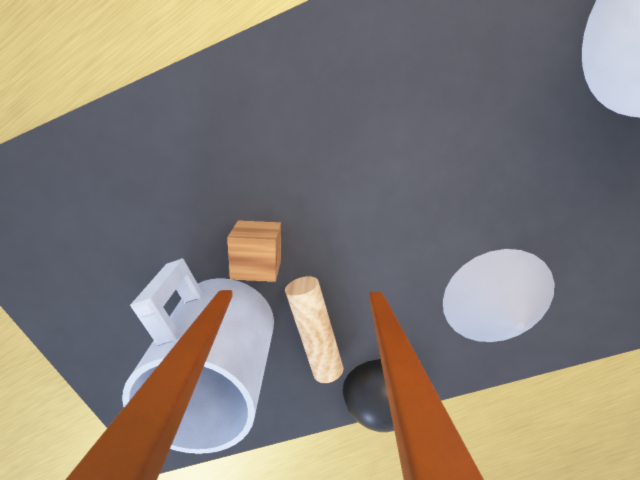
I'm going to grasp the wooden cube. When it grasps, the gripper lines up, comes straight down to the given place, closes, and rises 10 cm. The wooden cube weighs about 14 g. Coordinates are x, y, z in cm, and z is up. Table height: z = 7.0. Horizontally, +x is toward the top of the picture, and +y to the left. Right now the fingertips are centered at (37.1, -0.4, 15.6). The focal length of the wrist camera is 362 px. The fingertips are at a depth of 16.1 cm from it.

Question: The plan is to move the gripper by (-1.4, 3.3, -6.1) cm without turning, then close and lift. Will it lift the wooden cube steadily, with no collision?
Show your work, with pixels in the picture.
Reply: Open fingertips: (205, 258) and (303, 260)
Their height above the table: 2.5 cm
Way in: clear.
The fingers overlap it by 0.4 cm from their tips.
Width at the pads: 2.7 cm
Once gripped, the pads press on it head-on.
Weight: about 14 g
Center of mass: (256, 250), 0.1 cm horizontally from the middle of where it's gripped
The pads can hold that.
Answer: Yes.
